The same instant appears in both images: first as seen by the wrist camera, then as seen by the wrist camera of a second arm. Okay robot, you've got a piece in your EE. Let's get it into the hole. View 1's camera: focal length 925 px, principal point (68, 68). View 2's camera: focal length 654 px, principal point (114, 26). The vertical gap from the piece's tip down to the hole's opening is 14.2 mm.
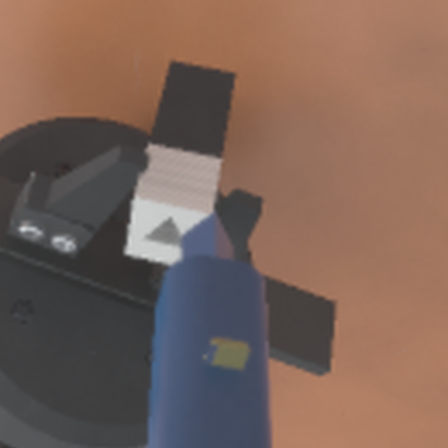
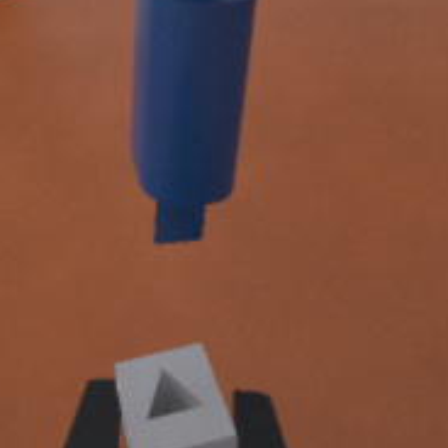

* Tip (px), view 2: (174, 233)
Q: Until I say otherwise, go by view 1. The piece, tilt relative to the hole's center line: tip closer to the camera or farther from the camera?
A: Closer
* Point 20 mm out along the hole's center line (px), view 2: (162, 302)
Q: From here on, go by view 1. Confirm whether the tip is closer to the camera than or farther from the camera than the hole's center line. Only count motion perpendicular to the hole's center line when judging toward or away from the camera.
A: Closer
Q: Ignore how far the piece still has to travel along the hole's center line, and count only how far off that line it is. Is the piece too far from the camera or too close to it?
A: Too close to the camera, by 19.7 mm.
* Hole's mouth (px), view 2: (171, 397)
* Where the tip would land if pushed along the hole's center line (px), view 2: (179, 293)
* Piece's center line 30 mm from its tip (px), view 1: (207, 384)
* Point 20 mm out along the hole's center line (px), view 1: (149, 315)
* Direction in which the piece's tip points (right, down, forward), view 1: [0.12, -0.64, 0.76]
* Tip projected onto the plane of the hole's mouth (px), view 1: (219, 171)
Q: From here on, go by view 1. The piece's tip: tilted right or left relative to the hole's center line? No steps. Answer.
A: Left
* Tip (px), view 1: (209, 227)
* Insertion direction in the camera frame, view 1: [0.24, -0.59, 0.77]
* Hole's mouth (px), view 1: (167, 235)
